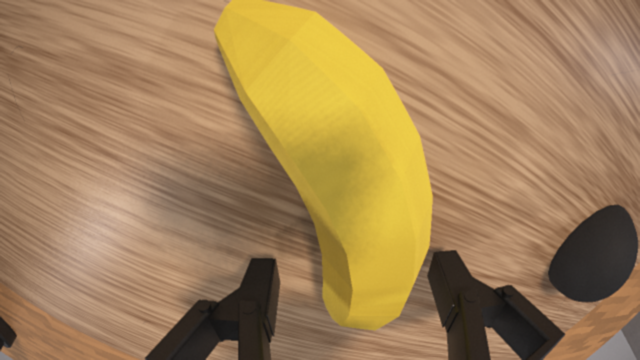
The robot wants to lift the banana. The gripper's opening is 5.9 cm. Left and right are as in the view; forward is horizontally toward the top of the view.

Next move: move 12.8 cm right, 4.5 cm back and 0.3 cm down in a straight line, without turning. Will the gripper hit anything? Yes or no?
Yes
